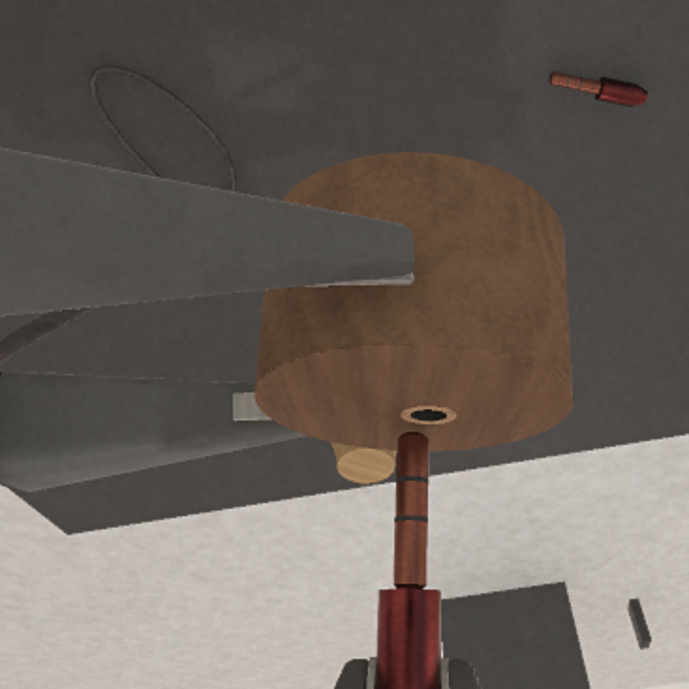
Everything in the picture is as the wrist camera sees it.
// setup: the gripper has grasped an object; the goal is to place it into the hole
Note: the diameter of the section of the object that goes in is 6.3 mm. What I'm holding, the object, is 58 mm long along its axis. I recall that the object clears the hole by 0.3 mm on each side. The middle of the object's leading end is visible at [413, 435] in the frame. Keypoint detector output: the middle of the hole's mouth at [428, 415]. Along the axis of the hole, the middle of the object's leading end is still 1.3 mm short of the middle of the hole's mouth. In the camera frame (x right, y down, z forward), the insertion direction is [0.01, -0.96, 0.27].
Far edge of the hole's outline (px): [428, 421]
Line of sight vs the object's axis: 73 degrees
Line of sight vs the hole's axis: 71 degrees
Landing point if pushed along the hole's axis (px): [413, 428]
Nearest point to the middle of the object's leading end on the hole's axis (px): [428, 422]
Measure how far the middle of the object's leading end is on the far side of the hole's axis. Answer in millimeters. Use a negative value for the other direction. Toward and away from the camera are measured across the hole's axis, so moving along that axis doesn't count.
8.5
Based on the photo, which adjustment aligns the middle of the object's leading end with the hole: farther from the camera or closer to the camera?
Closer
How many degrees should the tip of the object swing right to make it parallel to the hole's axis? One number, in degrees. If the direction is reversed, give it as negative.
0
